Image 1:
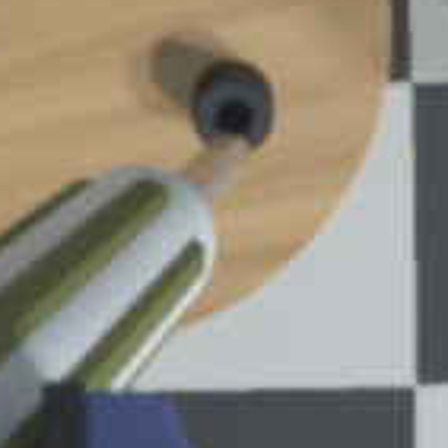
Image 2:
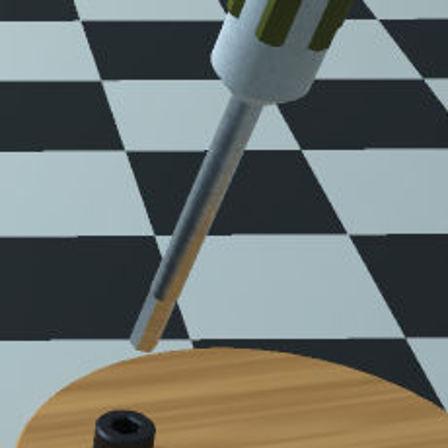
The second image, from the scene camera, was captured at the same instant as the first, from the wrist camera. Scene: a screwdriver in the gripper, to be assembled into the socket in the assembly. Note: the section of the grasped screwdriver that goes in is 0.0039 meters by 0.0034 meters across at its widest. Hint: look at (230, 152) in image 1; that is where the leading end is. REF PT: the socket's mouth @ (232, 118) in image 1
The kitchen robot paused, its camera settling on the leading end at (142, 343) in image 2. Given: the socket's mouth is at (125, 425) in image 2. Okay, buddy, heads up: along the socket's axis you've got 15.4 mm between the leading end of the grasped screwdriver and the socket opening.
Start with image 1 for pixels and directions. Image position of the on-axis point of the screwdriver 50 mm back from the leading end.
(125, 252)
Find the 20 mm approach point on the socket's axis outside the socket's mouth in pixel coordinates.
(233, 197)
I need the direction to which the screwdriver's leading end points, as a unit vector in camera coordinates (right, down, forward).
[0.24, -0.06, 0.97]
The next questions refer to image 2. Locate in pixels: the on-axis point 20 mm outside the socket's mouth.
(141, 304)
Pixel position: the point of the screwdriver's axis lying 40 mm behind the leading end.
(244, 108)
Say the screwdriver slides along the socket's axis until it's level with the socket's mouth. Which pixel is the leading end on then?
(130, 435)
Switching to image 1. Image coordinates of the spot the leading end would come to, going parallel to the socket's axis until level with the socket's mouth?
(230, 93)
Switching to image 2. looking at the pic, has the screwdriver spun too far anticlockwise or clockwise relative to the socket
clockwise
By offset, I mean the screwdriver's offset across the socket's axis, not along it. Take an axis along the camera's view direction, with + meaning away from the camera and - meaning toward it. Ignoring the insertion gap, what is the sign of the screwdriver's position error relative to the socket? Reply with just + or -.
-
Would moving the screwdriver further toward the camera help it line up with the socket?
No
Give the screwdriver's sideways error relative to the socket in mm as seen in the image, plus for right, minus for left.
+0.8 mm
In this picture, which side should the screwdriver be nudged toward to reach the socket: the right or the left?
It should be nudged toward the left.
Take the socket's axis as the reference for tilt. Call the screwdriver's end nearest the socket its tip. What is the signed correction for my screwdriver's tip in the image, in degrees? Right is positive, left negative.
11.4°
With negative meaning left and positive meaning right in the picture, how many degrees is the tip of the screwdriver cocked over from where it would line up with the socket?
-11.4°
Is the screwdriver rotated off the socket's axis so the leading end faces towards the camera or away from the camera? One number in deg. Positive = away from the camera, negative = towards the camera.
+12.4
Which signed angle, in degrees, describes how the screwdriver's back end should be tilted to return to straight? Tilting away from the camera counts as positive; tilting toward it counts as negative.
+12.4°
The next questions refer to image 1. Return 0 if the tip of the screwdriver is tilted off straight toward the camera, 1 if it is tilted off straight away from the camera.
1
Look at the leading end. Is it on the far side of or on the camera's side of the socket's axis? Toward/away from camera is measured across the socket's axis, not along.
Camera's side
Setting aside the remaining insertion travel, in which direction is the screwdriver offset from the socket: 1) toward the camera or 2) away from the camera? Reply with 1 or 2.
1
